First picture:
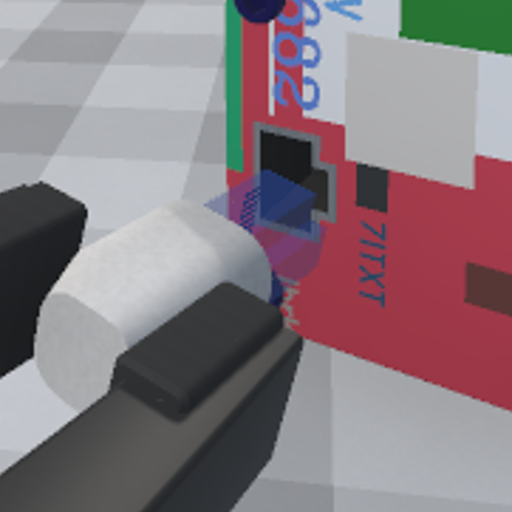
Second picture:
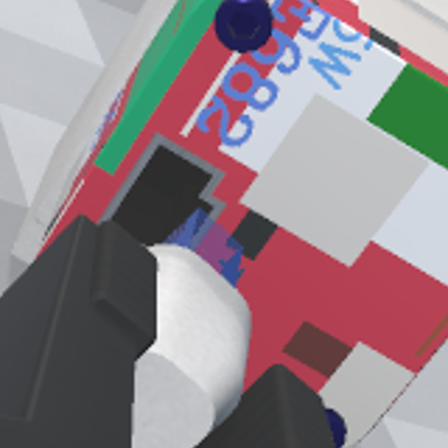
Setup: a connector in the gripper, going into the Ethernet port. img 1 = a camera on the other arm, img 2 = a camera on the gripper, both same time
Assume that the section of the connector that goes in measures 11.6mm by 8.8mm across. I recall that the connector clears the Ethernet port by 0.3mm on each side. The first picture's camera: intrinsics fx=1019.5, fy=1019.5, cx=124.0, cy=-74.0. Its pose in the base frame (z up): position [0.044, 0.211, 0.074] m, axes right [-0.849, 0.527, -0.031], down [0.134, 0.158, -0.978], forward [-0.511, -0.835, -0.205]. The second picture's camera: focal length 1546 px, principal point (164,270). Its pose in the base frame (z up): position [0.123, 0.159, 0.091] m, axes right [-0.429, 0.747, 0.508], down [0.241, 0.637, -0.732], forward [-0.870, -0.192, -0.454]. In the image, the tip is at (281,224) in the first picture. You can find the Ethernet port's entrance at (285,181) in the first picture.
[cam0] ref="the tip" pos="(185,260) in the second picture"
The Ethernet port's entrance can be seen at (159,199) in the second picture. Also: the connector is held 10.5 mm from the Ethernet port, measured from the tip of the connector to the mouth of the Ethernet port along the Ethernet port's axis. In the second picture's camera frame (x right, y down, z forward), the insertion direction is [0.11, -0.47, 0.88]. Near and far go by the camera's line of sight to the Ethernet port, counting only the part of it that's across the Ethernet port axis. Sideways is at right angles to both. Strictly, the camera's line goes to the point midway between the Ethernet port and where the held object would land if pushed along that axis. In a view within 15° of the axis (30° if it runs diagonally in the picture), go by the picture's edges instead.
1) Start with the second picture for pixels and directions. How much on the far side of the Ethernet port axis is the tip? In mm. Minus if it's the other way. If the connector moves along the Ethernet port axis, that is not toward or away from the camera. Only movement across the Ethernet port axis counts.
1.4

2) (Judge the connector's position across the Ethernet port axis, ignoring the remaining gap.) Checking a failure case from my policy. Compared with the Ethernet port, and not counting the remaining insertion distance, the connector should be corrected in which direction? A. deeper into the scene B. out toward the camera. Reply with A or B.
B

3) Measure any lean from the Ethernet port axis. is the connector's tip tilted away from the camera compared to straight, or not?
yes

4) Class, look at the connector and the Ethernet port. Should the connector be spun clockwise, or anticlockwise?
anticlockwise

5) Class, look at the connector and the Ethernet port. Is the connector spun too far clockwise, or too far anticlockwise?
clockwise
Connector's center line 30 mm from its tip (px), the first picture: (120,332)
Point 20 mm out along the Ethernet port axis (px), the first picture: (204,250)
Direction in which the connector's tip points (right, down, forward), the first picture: [0.62, -0.11, 0.78]
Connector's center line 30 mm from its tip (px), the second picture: (154,383)
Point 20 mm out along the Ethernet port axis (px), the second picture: (138,281)
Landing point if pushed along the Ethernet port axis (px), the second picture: (194,218)
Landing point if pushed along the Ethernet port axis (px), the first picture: (319,189)
